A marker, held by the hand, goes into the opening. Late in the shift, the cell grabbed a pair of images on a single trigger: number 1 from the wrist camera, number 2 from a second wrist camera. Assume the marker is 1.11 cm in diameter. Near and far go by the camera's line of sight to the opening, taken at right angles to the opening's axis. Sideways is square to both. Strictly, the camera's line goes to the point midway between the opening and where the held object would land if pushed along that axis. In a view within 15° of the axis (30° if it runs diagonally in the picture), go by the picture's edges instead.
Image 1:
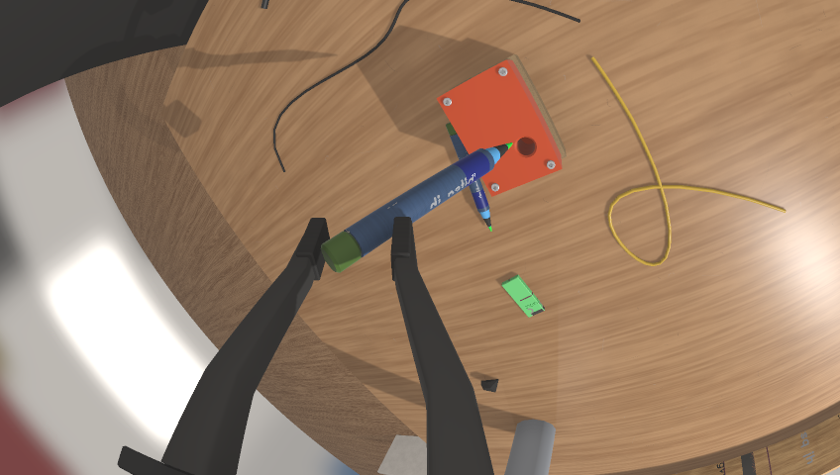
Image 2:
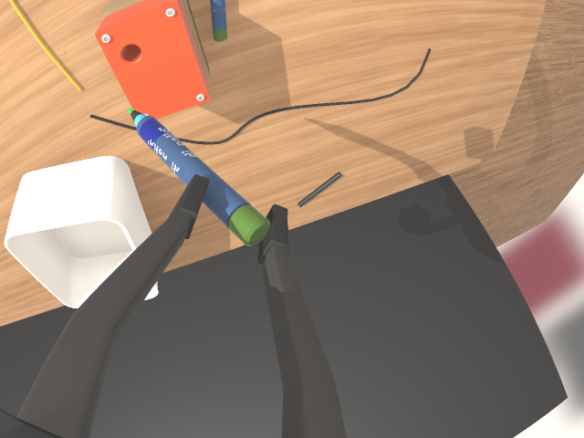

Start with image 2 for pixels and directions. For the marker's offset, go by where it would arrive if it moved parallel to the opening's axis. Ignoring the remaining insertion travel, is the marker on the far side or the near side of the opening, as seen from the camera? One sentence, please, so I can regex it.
It is on the far side.
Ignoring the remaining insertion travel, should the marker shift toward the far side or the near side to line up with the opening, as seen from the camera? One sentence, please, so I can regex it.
It should shift toward the near side.
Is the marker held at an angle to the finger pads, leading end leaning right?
No
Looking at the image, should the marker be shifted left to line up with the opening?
Yes
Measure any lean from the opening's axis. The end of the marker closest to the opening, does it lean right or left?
It leans left.
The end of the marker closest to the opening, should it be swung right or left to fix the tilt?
It should be swung right.
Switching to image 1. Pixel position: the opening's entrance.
[525, 146]
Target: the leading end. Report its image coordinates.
[511, 143]
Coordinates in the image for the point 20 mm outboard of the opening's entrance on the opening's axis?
[523, 155]
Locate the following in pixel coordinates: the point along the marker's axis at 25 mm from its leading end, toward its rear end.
[480, 162]
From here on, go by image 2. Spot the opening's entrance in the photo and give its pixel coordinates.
[131, 54]
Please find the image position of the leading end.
[129, 109]
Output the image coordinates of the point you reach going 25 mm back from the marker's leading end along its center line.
[149, 129]
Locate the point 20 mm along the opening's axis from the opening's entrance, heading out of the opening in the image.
[127, 68]
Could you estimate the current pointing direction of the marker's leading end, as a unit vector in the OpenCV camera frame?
[-0.71, -0.60, 0.38]
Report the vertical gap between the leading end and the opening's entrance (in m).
0.043 m
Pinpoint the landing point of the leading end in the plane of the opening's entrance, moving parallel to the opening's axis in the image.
[136, 71]
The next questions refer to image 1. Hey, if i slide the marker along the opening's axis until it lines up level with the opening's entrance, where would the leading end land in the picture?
[519, 127]
